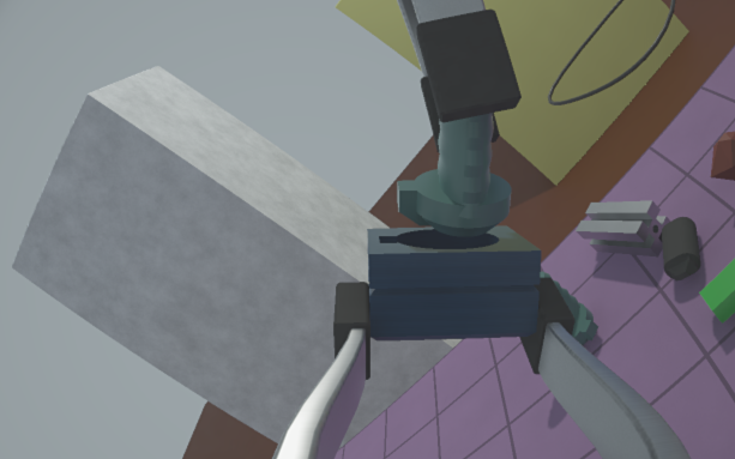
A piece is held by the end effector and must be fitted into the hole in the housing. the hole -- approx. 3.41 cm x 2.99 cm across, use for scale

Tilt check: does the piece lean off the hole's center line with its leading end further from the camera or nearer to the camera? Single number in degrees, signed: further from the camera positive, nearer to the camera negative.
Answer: 17
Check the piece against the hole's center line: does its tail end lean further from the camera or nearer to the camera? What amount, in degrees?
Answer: 17 deg nearer
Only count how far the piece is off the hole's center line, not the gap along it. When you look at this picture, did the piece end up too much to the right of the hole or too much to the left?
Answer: right
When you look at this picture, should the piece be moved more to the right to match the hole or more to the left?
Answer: left
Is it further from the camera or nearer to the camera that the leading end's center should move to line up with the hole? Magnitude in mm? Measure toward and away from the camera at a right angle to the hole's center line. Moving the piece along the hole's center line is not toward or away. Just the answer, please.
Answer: 1.2 mm further
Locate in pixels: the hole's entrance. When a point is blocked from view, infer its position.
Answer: (446, 238)
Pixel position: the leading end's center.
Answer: (460, 221)
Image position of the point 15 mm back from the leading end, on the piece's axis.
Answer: (463, 171)
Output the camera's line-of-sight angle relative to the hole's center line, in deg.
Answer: 79
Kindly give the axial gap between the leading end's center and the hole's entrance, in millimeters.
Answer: 4.9
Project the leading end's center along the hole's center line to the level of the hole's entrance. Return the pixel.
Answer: (460, 239)
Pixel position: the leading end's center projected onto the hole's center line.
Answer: (446, 221)
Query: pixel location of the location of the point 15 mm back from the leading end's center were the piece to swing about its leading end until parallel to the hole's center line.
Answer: (460, 167)
